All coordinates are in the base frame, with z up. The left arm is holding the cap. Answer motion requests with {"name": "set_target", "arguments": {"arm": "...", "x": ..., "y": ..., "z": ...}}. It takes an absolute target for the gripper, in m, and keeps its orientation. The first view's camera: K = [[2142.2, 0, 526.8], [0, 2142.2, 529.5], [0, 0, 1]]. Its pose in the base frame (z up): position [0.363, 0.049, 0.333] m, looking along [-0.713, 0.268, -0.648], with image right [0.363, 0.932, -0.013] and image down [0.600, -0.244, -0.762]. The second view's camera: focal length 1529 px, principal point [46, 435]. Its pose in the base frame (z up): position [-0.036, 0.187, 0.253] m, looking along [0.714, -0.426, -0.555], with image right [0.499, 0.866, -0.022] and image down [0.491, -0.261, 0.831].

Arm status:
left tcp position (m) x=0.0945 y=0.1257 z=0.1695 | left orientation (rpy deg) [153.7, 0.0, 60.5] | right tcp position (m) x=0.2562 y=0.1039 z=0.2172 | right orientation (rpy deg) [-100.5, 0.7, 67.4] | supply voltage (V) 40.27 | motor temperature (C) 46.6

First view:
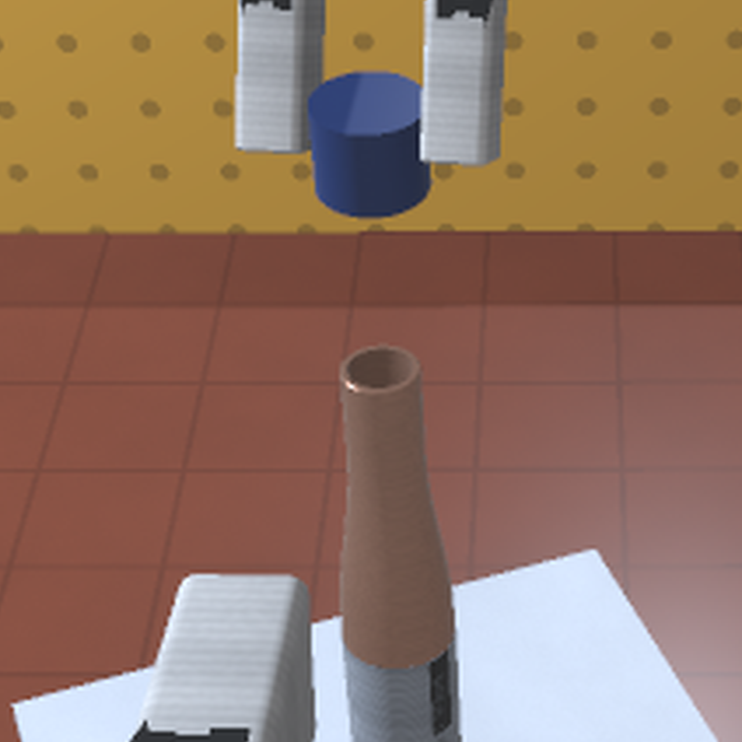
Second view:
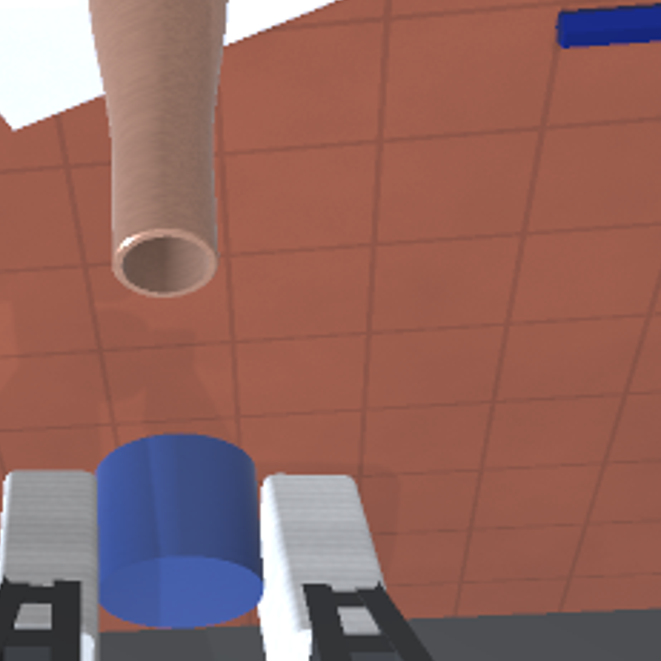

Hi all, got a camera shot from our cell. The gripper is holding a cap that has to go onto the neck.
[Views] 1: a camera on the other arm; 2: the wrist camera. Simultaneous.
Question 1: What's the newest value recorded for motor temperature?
46.6 C

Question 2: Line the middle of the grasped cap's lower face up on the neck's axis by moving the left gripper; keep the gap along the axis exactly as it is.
{"name": "set_target", "arguments": {"arm": "left", "x": 0.0967, "y": 0.1242, "z": 0.1695}}
